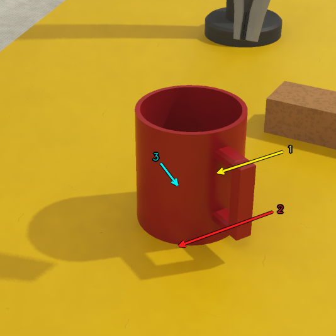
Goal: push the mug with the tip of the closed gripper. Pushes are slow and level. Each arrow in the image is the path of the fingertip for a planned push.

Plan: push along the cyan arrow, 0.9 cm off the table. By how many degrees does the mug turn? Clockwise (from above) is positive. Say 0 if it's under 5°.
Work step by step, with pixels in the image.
The push goes from (161, 163) to (177, 184).
In the image, it goes mostly down.
The center of mass is at (194, 175). Projected to the push's height, it's at (193, 207).
The push's line passes through the center of mass.
Pushing down, through the center of mass, slides it with almost no turn.
Answer: 0
